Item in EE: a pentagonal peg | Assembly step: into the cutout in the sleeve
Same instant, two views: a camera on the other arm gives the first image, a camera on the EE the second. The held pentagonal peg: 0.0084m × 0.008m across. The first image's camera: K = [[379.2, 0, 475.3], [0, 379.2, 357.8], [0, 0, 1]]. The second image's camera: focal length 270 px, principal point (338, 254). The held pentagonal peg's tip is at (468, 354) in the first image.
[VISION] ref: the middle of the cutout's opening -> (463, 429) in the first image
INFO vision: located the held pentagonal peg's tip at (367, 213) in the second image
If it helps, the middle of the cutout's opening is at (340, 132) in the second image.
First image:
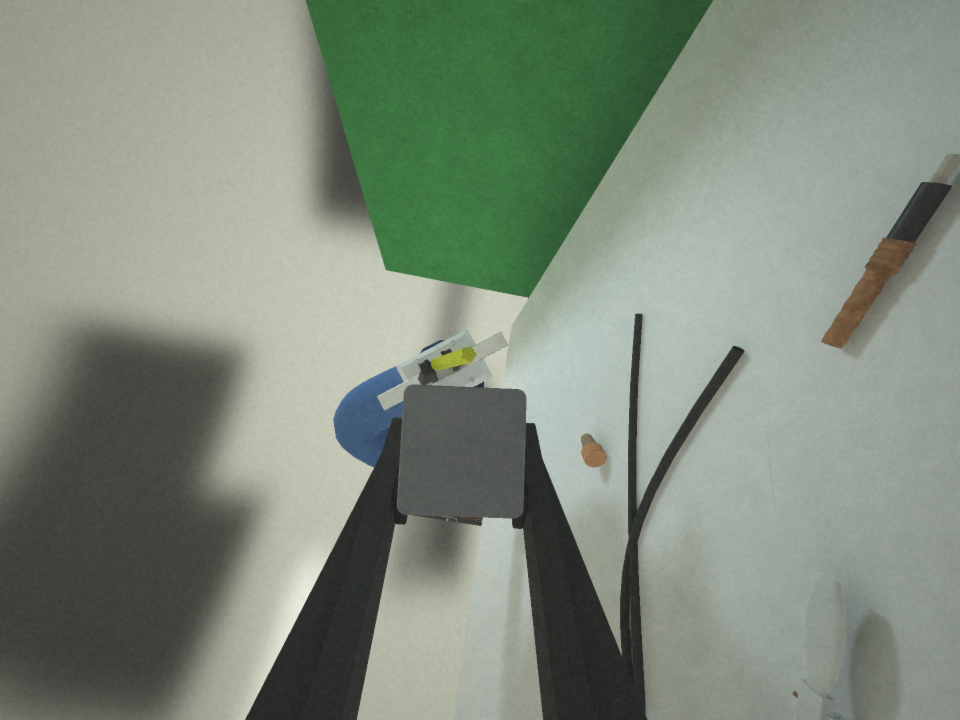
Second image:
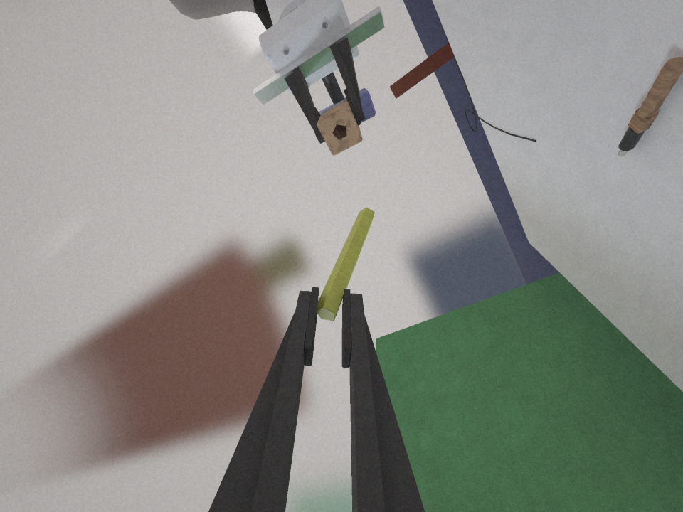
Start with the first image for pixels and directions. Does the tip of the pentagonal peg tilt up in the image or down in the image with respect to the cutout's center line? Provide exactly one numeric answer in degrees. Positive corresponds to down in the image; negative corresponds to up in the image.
+0.3
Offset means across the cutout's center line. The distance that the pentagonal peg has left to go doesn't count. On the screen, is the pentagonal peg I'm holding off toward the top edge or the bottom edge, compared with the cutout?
top
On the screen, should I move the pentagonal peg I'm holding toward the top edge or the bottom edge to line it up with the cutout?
bottom
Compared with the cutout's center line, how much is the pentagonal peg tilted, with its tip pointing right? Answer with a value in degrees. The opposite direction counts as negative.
+18.8
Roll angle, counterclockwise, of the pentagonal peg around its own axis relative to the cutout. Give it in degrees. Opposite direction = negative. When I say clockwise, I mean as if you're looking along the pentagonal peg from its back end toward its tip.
-18.7
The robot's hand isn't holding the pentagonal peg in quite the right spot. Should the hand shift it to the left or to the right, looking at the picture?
It should shift it to the left.
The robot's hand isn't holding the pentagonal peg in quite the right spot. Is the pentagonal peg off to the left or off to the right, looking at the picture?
It's off to the right.
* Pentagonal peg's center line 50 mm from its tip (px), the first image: (442, 362)
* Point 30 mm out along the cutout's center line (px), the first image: (464, 422)
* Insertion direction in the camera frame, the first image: [0.03, -0.10, -0.99]
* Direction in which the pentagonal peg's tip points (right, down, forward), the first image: [0.35, -0.09, -0.93]
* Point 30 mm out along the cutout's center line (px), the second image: (339, 142)
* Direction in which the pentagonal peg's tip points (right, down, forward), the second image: [0.30, -0.65, 0.69]
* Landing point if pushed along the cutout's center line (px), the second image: (360, 173)
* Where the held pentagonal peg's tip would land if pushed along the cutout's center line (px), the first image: (470, 331)
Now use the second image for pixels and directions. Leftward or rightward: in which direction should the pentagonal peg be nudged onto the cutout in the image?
Leftward
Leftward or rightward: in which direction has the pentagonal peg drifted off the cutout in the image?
Rightward
